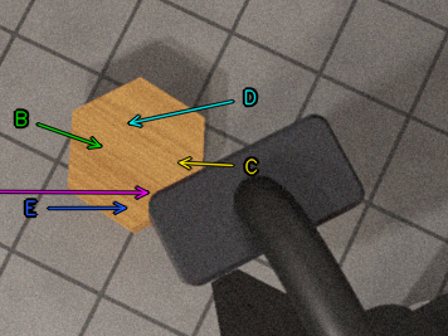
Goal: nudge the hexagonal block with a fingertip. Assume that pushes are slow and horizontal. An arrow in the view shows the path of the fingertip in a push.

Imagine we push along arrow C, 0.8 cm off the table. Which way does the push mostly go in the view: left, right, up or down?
left

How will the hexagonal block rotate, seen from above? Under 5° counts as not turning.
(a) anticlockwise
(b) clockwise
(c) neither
c
